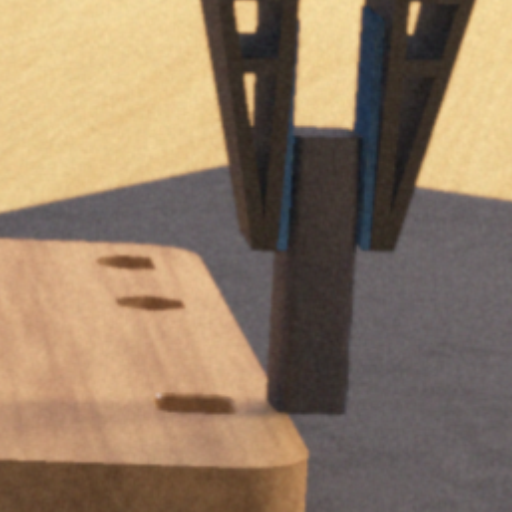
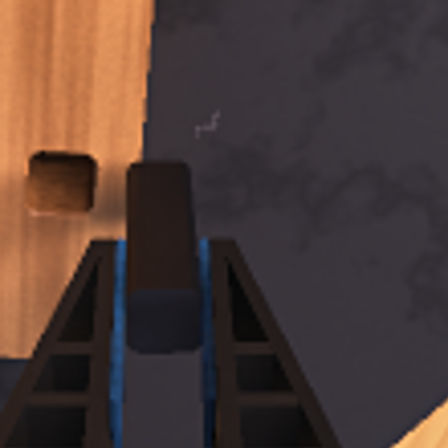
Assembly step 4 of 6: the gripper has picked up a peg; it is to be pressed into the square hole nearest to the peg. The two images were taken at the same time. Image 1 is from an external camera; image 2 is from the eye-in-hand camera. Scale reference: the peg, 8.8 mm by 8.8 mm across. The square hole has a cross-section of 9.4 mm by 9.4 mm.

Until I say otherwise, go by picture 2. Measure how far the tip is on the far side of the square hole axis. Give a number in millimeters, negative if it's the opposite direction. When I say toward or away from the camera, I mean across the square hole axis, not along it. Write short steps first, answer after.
Picture 2: tip at [158, 189], square hole at [60, 184]
Picture 1: tip at [305, 405], square hole at [194, 403]
Let g be the gap along the axis, d the offset away from picture 2's camera, and s the offset to the right in picture 2
s ≈ 13.6 mm
In picture 2 it looks -0.8 mm out along the axis: 0.46 g + 0.89 d - 0.08 s = -0.8
In picture 1 it looks 0.6 mm out along the axis: 0.97 g - 0.23 d + 0.03 s = 0.6
Solving: g = 0.2 mm, d = 0.2 mm
Final answer: 0.2
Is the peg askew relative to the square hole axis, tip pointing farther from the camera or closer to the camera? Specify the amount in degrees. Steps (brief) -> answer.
Tip at [158, 189]
30 mm back along its center line: [163, 305]
If it were straight, that would be at [163, 305]
The difference has a component of 0.0 px closer to the camera
At about 7.15 px/mm, that's 0.0 / 7.15 = 0.0 mm
Its tail end leans asin(0.0 / 30) = 0° that way
Final answer: 0°
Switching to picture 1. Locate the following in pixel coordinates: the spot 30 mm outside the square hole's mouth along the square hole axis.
[208, 158]
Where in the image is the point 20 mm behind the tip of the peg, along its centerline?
[315, 243]
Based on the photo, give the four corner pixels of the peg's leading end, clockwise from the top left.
[263, 396], [332, 397], [349, 415], [278, 414]
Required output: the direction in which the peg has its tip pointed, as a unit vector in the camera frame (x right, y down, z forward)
[-0.05, 1.00, 0.06]
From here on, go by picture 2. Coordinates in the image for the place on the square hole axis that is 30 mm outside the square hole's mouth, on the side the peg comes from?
[48, 299]
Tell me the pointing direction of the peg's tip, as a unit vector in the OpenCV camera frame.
[-0.02, -0.49, 0.87]
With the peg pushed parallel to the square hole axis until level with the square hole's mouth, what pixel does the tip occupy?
[158, 189]
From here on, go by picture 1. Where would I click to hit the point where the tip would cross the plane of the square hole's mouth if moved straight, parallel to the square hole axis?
[305, 407]
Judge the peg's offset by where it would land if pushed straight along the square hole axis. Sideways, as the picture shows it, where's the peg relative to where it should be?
Too far right
